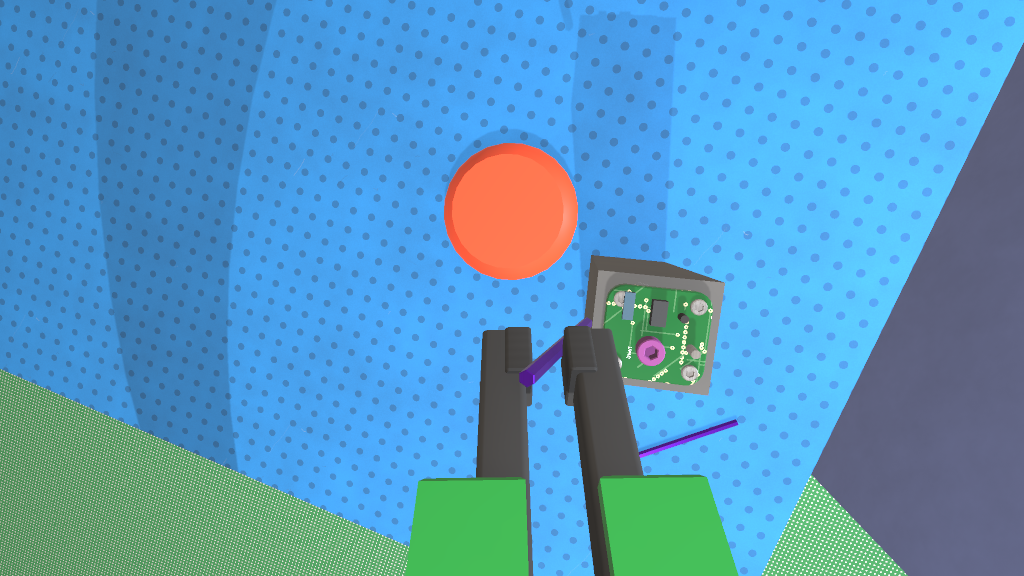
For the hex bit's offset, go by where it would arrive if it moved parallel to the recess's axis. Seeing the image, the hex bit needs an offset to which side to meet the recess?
The right
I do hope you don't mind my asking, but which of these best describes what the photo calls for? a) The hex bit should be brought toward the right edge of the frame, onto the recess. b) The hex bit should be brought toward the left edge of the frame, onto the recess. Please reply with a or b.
a
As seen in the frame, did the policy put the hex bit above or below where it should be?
Above
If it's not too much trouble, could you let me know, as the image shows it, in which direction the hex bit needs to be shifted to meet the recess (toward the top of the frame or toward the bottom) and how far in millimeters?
Toward the bottom of the frame, 10.7 mm
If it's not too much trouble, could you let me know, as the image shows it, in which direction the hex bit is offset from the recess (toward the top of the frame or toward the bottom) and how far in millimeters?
Toward the top of the frame, 10.7 mm
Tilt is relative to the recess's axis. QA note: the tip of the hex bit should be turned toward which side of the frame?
Left
